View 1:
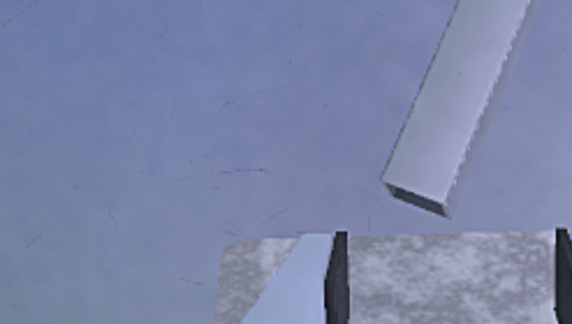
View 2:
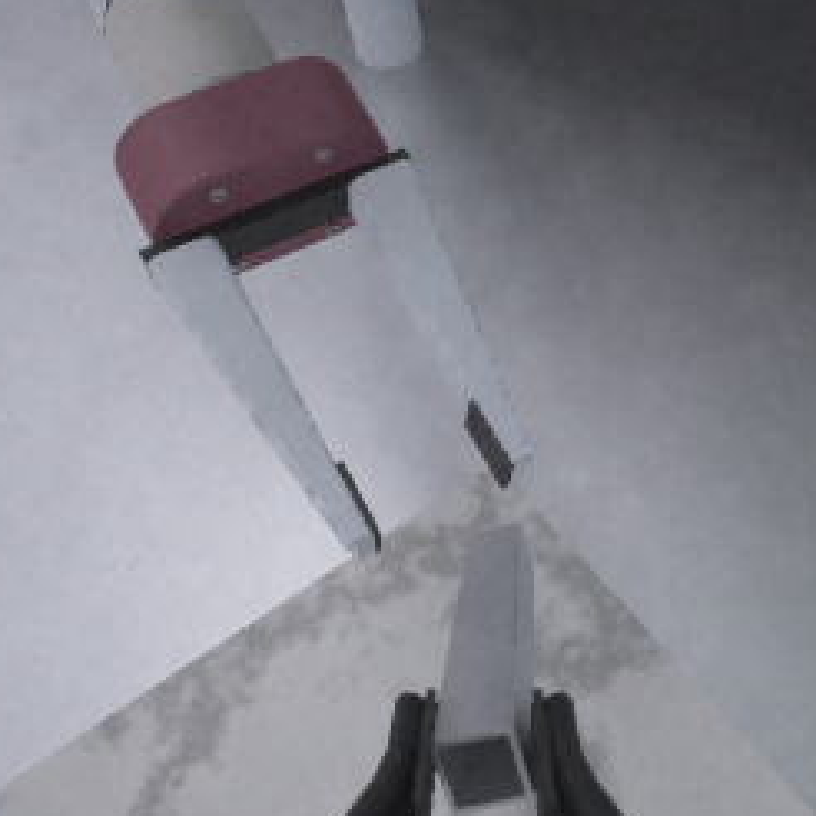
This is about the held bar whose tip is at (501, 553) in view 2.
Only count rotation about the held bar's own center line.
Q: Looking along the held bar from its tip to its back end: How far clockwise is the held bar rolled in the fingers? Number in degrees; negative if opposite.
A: +15
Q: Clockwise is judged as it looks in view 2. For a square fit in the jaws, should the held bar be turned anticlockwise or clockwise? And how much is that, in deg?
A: 15° clockwise
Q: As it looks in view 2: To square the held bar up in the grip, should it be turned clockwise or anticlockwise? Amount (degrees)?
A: 15° clockwise
